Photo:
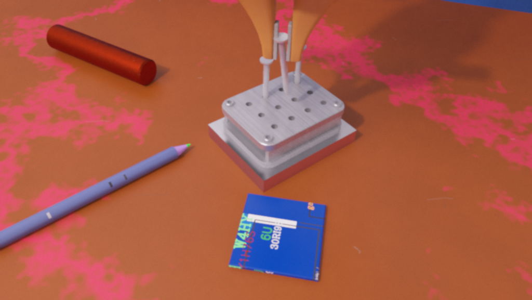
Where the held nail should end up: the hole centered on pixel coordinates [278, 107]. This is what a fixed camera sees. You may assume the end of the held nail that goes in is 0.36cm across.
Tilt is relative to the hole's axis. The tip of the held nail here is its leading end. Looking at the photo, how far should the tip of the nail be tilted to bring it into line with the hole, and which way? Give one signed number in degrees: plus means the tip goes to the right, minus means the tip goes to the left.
-7.5°

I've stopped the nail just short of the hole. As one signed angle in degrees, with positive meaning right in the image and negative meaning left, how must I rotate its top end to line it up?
7.5°

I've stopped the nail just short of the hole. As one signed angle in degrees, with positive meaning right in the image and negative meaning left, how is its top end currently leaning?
-7.5°

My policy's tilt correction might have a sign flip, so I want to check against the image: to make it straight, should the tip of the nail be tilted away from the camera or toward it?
The tip should be tilted toward the camera.

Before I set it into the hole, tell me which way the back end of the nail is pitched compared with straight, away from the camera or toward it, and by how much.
Toward the camera by 5.4°

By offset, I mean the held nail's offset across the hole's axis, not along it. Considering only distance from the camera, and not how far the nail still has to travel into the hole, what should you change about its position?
Move it farther from the camera

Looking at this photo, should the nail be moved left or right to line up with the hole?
It should be moved left.

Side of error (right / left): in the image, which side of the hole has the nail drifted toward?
Right

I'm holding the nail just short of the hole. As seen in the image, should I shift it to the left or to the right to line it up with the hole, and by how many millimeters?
To the left, 5 mm
